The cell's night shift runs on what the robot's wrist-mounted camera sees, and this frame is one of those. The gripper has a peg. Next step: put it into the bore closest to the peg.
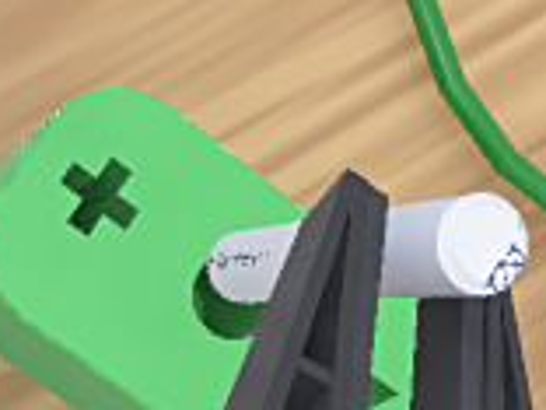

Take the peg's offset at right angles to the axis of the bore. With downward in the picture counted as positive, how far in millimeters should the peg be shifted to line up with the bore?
+3 mm

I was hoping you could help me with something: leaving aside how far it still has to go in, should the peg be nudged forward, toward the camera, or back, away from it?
back

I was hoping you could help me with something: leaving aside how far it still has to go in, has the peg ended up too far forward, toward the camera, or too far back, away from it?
forward

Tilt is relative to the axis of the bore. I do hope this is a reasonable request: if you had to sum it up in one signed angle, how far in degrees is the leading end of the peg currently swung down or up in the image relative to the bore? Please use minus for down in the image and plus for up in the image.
+3°

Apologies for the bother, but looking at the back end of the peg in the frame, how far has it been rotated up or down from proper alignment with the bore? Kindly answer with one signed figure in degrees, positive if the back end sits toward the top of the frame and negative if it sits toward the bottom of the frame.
-3°

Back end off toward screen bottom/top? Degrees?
Toward screen bottom, 3°
